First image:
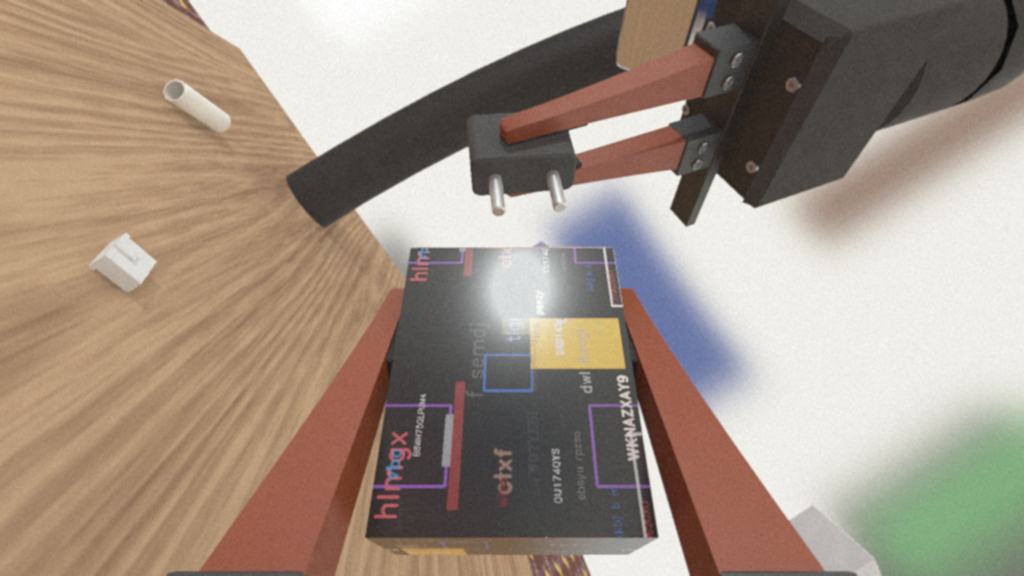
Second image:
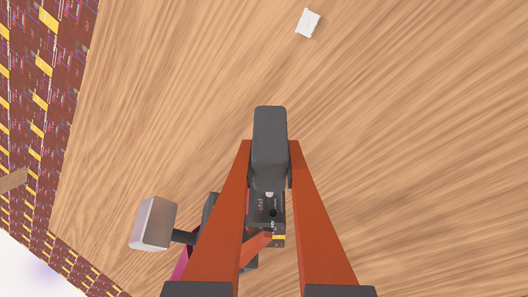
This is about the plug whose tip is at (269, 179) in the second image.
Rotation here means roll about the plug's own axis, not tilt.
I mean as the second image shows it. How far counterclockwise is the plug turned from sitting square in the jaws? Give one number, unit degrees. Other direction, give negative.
0.0
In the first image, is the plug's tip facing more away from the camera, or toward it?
Toward
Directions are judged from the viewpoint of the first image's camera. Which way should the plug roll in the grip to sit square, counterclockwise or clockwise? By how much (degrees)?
0.0°
